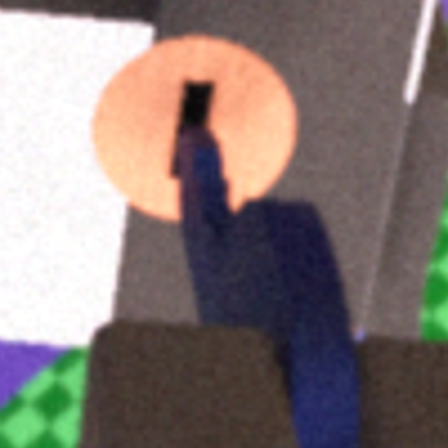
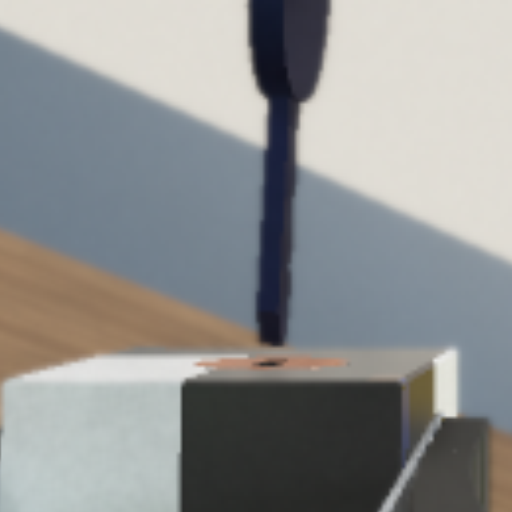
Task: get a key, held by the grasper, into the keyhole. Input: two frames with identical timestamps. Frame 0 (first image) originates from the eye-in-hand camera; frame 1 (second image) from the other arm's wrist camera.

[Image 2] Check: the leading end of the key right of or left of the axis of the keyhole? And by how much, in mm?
0.0 mm
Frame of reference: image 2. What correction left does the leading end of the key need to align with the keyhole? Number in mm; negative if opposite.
0.0
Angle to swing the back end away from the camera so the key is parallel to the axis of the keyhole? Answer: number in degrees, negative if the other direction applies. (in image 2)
1
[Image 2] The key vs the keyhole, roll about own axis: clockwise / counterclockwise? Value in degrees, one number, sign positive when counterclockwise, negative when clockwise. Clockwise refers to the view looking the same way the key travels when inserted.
1
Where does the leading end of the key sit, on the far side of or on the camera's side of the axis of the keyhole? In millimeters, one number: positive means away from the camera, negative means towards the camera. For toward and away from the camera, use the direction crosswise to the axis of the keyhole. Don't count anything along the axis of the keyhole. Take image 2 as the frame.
0.0
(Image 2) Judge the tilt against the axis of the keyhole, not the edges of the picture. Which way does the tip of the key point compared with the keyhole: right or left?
Left
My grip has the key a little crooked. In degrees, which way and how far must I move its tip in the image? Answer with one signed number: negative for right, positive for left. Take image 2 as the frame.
-2°
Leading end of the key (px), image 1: (193,141)
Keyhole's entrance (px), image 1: (191,130)
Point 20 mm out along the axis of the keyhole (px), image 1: (218,296)
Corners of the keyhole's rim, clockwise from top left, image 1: (183,78), (216,81), (199,181), (167,178)
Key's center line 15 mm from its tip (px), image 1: (222,268)
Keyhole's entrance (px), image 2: (272,363)
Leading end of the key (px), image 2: (272,344)
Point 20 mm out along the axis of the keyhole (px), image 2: (276,128)
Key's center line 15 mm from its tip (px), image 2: (282,168)
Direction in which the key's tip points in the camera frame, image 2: [-0.04, 1.00, -0.09]
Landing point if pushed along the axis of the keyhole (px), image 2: (272,363)
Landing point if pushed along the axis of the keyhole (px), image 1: (191,130)
